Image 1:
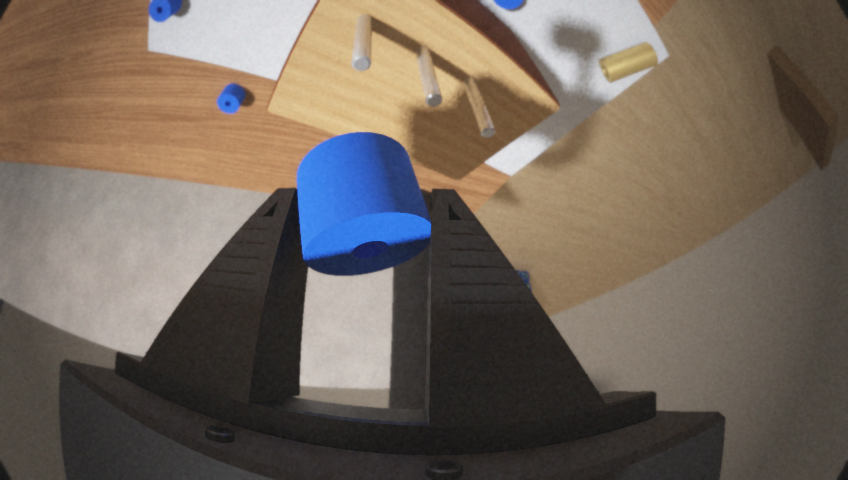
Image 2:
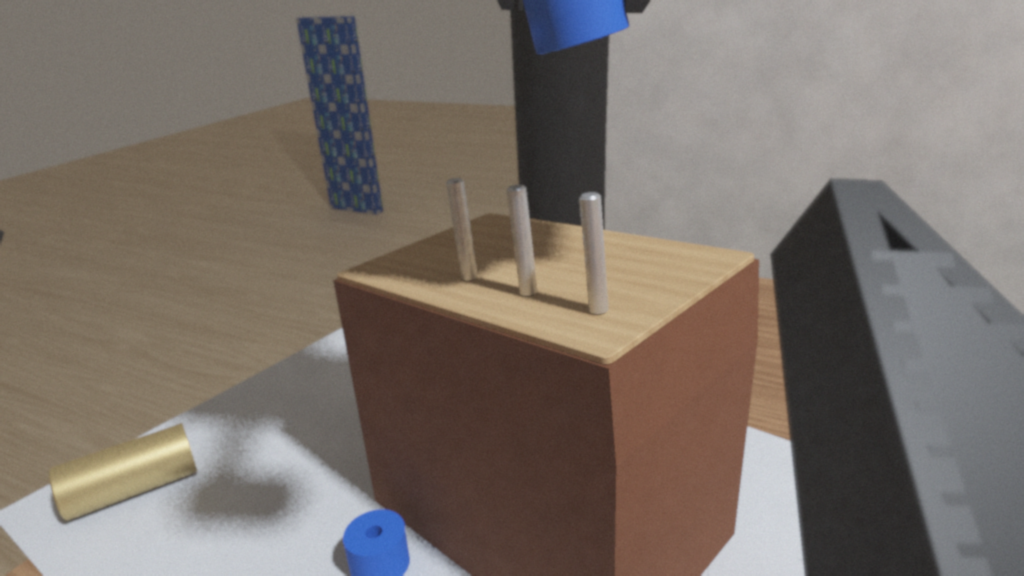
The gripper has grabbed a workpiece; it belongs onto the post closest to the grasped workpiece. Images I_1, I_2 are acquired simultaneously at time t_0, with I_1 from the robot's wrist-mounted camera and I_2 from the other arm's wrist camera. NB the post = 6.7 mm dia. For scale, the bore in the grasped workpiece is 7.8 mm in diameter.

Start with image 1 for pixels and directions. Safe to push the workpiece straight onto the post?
Not yet. Swing the workpiece's rear end 9° to the left and 2° further from the camera, pivoting on its leading end. Move the workpiece 1 mm to the right and 3 mm nearer to the camera. Then slide it straight on.
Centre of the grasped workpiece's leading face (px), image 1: [354, 173]
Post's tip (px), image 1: [361, 64]
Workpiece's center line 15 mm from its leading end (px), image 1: [364, 226]
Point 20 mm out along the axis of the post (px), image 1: [359, 99]
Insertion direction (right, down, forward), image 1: [-0.12, -0.90, 0.41]
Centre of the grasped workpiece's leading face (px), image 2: [582, 40]
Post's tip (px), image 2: [589, 194]
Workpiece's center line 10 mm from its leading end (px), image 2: [574, 4]
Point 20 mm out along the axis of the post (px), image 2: [584, 130]
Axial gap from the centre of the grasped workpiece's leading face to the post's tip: 46 mm
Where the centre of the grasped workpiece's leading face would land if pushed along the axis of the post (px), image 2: [594, 192]
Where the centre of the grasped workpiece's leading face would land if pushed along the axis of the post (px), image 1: [357, 71]
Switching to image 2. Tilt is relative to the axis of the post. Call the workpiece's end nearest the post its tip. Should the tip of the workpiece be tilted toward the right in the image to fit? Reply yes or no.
no
